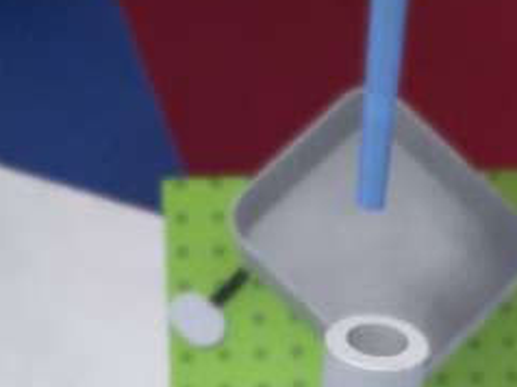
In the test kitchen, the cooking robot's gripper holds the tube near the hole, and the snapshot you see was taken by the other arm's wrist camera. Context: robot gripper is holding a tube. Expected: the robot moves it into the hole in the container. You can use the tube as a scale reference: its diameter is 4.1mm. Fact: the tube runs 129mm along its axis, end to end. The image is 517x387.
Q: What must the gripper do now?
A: Shift the tube 3 mm right. Then guide it straight in.

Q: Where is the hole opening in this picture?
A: [377, 339]

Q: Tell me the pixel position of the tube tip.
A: [370, 205]

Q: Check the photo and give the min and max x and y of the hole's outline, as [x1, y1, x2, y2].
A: [346, 323, 408, 356]

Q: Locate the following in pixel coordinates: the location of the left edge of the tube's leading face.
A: [355, 203]

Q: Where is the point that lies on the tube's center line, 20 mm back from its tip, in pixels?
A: [385, 43]

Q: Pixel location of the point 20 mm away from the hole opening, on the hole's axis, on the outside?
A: [392, 217]

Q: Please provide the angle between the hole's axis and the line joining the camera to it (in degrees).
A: 59°

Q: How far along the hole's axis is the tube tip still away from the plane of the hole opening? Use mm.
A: 21 mm

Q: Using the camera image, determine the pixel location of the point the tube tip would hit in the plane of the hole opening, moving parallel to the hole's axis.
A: [357, 332]
